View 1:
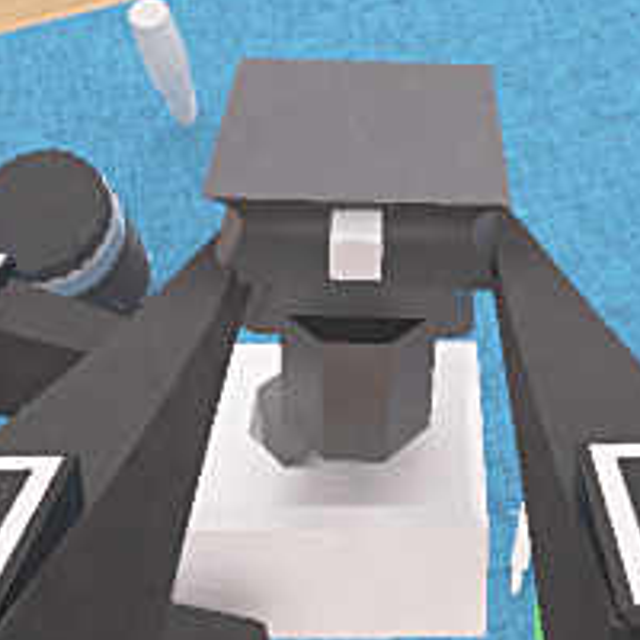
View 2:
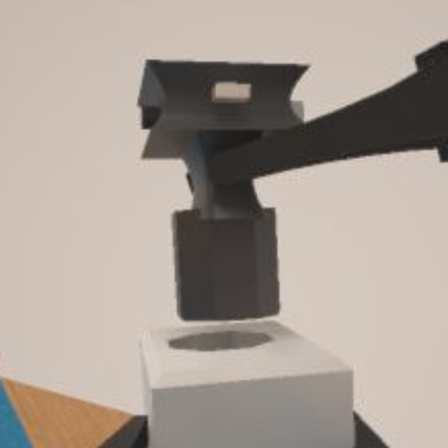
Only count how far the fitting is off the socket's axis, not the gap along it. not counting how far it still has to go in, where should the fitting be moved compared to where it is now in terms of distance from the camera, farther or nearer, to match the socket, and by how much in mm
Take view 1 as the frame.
farther, 4 mm
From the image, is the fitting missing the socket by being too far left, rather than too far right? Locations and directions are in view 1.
No
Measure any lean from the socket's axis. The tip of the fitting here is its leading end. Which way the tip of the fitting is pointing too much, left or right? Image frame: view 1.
It points too much to the left.
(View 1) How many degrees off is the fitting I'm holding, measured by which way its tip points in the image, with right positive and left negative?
-3°
